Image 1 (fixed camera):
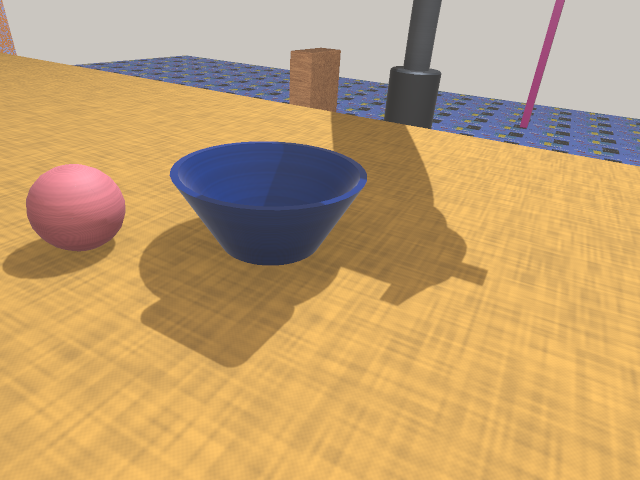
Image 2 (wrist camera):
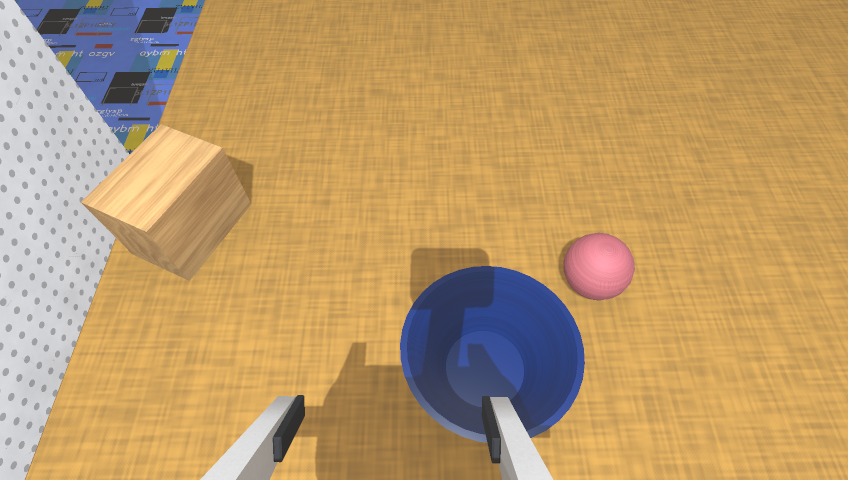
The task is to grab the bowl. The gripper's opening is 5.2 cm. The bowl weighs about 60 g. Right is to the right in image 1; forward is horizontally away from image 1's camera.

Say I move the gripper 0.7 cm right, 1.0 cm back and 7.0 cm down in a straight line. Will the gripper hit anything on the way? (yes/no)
no
